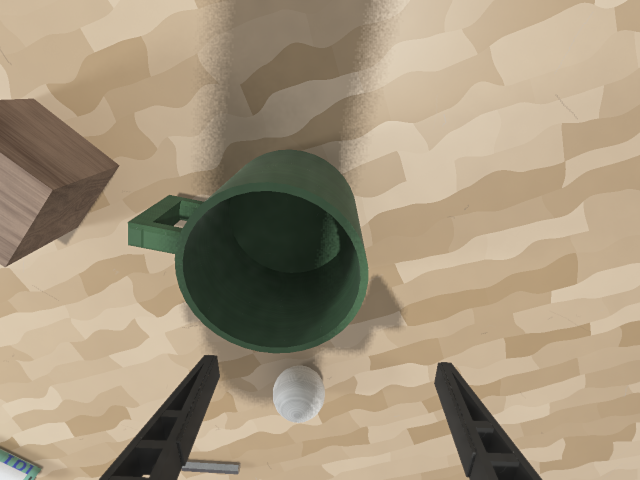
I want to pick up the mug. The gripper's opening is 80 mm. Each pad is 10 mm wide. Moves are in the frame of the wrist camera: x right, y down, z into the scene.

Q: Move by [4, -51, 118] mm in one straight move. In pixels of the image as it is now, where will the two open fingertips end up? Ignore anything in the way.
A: [272, 233] and [386, 236]

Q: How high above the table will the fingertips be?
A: -15 mm

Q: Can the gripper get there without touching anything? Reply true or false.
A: false
